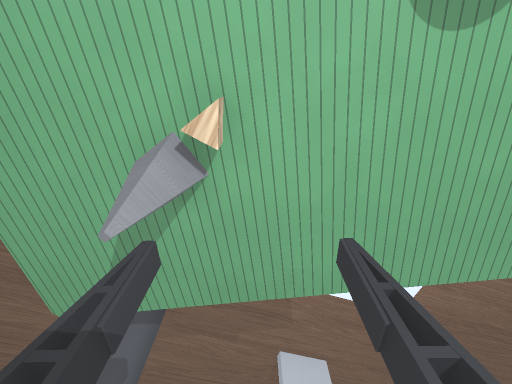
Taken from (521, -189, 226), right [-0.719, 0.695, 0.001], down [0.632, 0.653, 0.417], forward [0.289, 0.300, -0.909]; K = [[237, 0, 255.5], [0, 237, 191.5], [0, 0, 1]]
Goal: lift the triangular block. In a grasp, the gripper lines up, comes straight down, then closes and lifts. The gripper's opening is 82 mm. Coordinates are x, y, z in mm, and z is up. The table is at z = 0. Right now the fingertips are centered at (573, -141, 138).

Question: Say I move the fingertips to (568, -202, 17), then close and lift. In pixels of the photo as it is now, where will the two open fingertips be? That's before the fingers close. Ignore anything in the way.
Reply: (156, 114) and (253, 113)

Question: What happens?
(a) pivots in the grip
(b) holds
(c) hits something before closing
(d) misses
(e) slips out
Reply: b

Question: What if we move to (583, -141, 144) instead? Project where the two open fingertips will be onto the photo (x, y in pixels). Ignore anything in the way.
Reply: (140, 274) and (323, 271)

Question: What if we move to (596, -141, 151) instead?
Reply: (116, 300) and (303, 298)
